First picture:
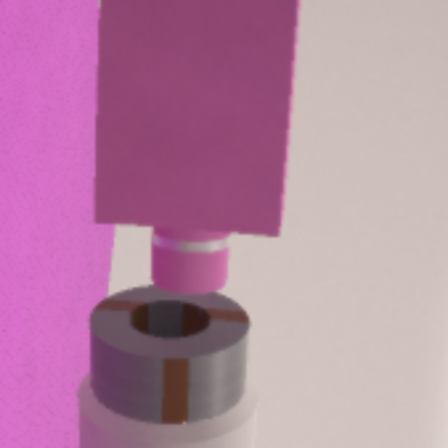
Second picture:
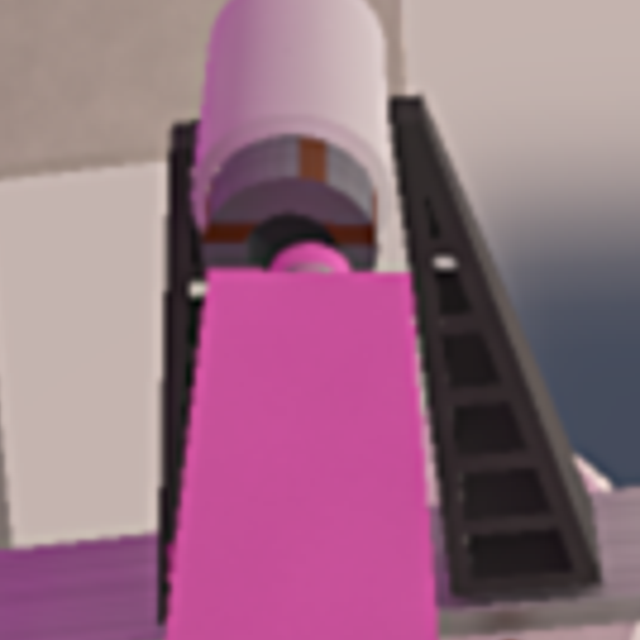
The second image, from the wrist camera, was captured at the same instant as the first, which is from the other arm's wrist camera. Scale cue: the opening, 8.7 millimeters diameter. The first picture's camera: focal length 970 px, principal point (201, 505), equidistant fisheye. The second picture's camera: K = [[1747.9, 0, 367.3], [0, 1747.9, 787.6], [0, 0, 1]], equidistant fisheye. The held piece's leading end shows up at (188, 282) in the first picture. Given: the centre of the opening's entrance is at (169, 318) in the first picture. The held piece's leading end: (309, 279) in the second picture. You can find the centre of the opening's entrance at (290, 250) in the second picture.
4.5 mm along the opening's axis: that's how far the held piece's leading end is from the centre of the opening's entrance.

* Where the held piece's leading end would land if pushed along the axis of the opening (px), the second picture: (310, 251)
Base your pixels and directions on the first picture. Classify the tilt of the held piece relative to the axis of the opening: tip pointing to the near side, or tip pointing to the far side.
Near side
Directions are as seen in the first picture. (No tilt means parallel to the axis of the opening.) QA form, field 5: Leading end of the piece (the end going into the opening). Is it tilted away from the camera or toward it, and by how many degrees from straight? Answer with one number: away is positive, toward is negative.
-7.6°
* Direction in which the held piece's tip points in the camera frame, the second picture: [-0.02, -0.71, 0.71]
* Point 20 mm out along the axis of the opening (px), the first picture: (175, 135)
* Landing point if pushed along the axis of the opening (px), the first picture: (187, 320)
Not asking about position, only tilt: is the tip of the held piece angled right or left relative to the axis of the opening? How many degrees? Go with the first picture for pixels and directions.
Left, 0.7°
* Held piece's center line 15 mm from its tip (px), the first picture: (196, 137)
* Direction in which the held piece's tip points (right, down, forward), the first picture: [-0.05, 0.86, 0.52]
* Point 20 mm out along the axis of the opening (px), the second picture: (287, 382)
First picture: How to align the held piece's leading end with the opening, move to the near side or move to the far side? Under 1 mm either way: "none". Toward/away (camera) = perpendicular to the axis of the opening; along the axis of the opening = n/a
none
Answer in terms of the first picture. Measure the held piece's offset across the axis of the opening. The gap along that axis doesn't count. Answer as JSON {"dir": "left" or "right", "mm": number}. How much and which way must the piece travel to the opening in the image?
{"dir": "left", "mm": 1.8}
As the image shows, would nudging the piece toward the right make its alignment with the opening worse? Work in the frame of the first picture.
Yes
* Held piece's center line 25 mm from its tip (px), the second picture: (306, 424)
